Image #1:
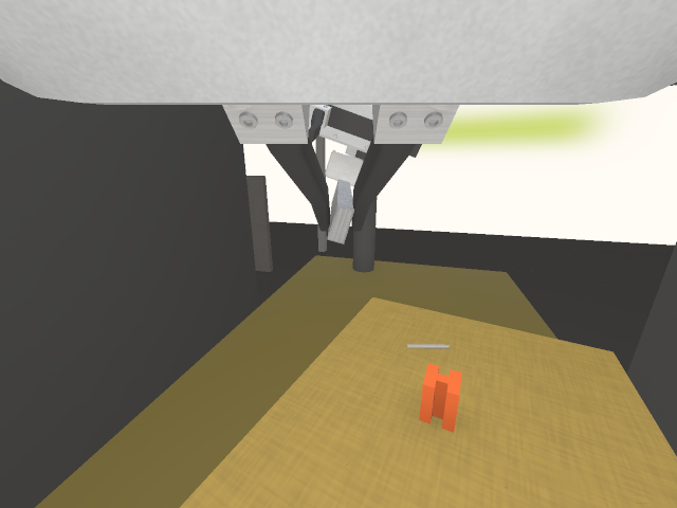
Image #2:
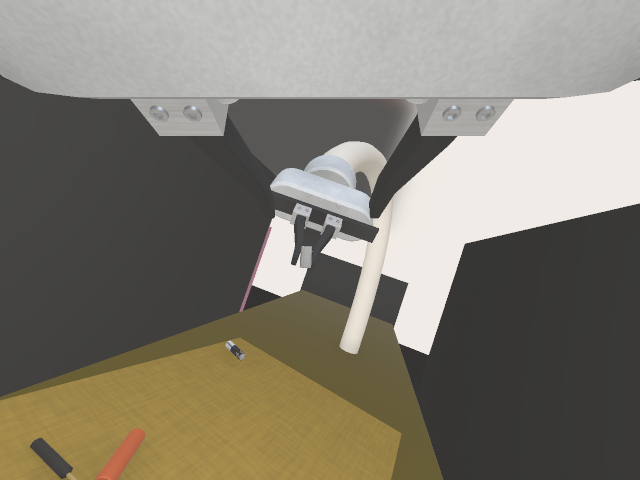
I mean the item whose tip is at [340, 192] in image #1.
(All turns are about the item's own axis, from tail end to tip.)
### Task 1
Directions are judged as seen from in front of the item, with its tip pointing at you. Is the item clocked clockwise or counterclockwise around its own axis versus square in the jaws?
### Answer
counterclockwise
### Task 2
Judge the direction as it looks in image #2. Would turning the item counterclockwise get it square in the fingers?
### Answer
no
